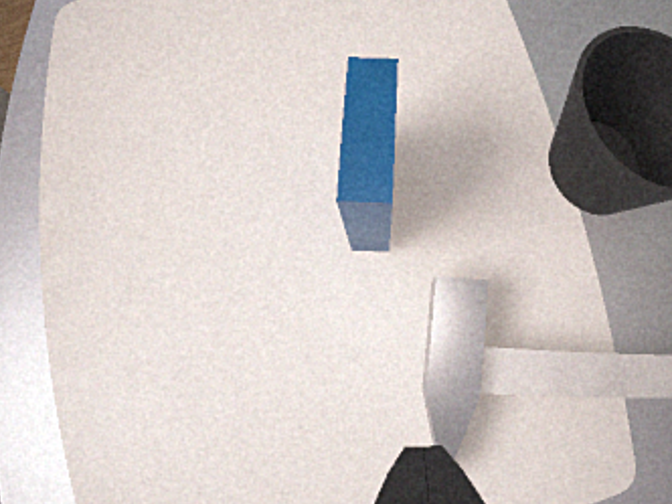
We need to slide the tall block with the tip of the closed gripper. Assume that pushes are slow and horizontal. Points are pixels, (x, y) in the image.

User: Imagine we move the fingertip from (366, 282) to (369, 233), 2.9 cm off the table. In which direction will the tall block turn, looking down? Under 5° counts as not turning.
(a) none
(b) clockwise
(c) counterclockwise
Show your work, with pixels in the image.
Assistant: In the image, it goes mostly up.
The center of mass is at (371, 167). Projected to the push's height, it's at (371, 178).
The push's line passes through the center of mass.
Pushing up, through the center of mass, slides it with almost no turn.
Answer: a
